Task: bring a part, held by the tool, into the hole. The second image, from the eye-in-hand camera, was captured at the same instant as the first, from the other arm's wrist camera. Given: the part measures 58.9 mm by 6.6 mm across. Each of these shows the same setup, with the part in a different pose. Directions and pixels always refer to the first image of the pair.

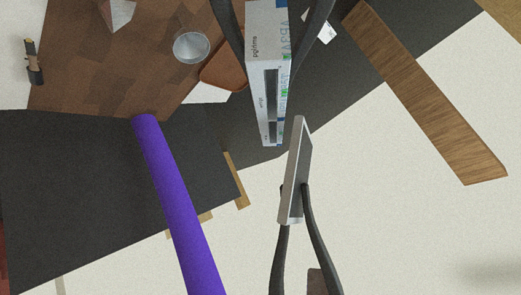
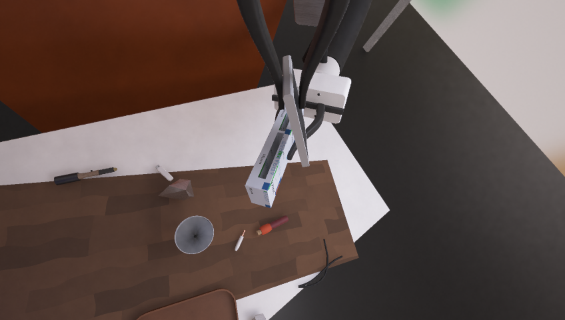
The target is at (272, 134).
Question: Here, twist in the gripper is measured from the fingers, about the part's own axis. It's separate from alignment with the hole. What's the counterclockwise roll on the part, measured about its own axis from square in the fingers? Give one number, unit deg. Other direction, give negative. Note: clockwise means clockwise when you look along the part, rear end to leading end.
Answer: -0.5
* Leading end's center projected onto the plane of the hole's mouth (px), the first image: (305, 125)
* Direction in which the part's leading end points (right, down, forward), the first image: [0.20, -0.94, 0.27]
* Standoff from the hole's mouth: 4.5 mm

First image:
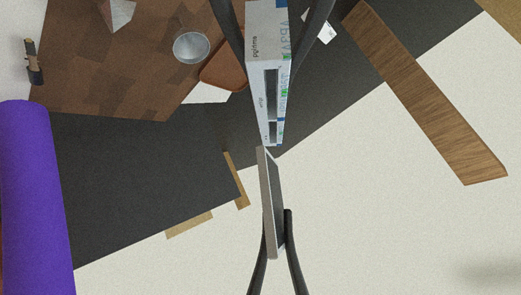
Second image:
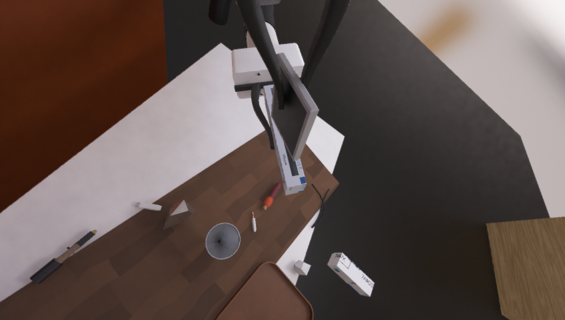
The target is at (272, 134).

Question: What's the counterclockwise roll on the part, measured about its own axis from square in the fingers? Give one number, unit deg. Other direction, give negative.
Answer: 22.5

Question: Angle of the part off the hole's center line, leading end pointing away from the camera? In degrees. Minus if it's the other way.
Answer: 3.5
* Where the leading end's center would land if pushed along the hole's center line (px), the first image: (267, 131)
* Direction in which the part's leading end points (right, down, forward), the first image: [-0.11, -0.93, 0.34]
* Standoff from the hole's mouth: 23.0 mm
